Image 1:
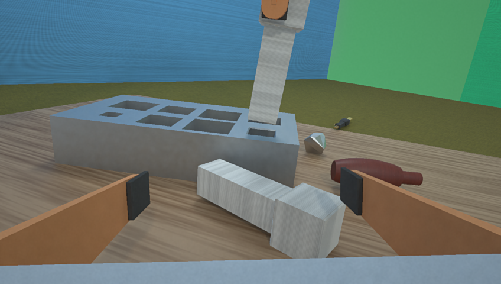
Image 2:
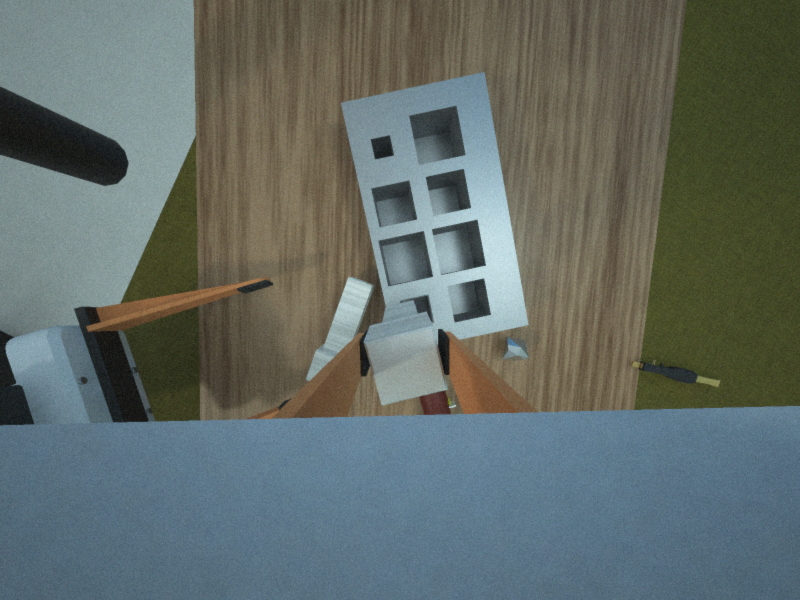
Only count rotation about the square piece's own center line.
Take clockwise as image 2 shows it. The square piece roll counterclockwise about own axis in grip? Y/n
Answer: yes
